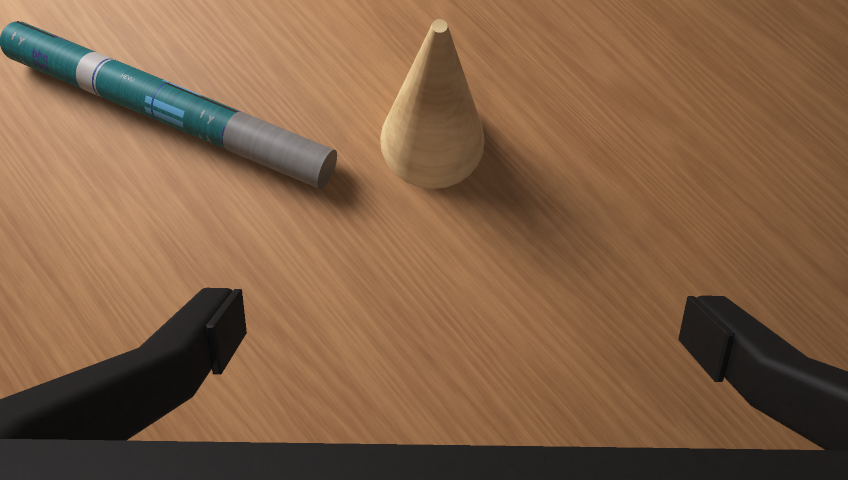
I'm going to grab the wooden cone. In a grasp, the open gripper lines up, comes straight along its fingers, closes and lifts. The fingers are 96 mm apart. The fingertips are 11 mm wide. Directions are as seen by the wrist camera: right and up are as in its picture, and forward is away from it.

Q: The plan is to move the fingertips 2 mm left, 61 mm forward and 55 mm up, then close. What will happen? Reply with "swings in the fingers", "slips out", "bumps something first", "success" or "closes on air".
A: slips out

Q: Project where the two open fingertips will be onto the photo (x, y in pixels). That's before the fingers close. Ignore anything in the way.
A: (299, 122) and (585, 127)

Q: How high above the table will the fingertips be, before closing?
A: 36 mm
